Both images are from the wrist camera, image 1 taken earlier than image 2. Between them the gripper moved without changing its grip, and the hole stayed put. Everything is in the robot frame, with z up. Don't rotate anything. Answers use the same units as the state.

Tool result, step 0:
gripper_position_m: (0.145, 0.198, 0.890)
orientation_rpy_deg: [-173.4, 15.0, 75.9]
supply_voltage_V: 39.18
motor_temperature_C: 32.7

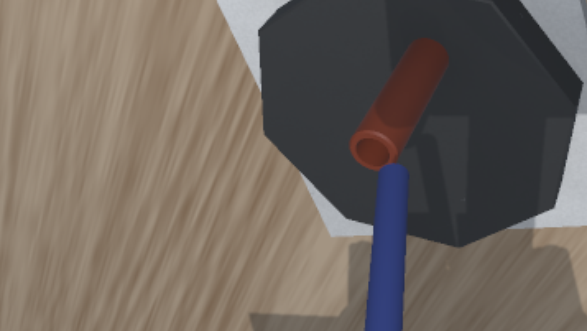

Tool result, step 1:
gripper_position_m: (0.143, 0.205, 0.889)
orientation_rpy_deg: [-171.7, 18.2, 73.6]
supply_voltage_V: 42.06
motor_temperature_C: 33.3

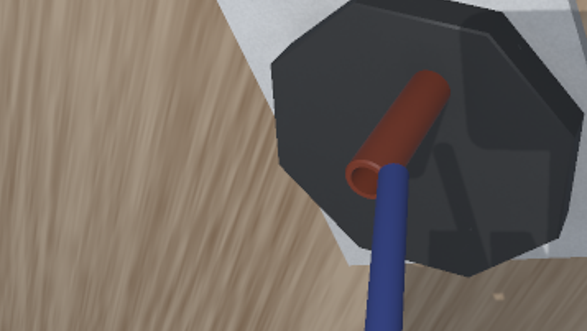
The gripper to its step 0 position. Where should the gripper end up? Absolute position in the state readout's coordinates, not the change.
(0.145, 0.198, 0.890)
